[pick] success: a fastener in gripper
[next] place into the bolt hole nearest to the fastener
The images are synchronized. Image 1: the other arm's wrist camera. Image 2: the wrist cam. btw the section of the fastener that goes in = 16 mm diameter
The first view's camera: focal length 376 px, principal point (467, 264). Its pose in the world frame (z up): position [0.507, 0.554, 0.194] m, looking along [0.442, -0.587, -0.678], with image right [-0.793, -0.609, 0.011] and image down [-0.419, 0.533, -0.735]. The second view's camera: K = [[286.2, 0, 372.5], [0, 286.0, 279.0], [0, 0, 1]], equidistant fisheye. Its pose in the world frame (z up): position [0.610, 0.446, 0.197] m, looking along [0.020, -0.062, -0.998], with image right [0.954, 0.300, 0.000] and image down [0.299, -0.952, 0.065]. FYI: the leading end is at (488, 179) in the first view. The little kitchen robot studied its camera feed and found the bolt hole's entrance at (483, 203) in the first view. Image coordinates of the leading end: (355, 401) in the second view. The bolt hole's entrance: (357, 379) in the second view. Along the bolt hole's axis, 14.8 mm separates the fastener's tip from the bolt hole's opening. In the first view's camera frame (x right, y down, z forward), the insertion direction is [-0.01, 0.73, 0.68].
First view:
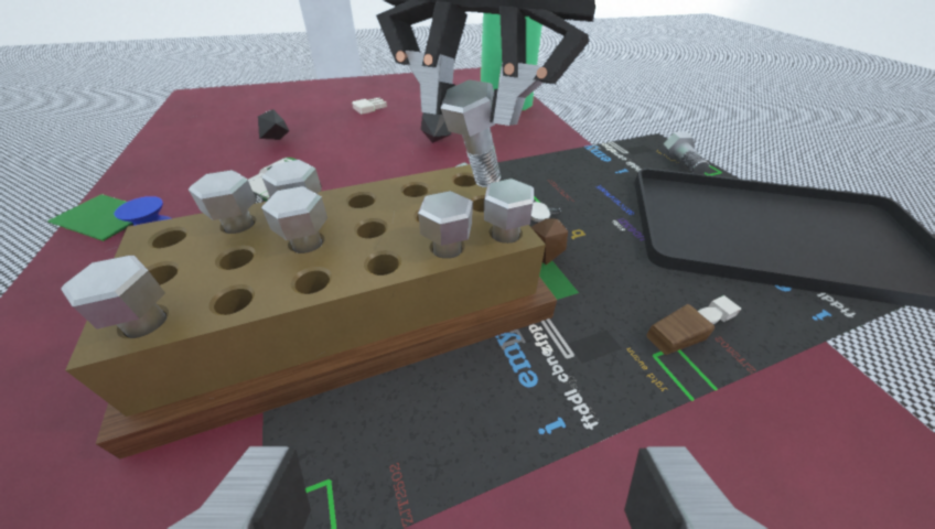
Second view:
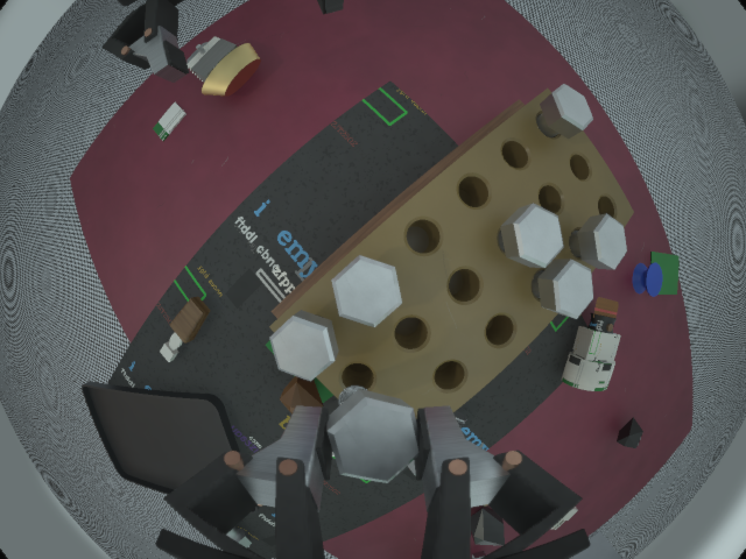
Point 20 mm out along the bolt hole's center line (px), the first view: (485, 175)
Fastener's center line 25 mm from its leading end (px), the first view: (479, 145)
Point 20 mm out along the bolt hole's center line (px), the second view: (355, 396)
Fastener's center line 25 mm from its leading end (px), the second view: (362, 415)
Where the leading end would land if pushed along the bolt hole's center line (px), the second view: (356, 387)
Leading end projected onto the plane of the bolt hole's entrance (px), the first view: (487, 199)

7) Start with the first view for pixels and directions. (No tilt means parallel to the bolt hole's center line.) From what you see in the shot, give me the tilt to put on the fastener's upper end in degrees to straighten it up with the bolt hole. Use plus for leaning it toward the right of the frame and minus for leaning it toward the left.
14°

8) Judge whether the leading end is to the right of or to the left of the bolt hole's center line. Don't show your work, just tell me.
Right

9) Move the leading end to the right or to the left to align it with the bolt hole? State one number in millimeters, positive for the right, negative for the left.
-2.0

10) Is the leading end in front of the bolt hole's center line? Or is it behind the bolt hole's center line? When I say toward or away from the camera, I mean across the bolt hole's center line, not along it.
Behind

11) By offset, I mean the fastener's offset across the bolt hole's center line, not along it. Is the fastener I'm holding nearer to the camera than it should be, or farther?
It's farther than it should be.

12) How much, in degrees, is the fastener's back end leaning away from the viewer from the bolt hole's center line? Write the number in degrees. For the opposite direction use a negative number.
-12

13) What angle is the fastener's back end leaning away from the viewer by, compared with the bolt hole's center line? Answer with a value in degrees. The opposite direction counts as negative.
-12
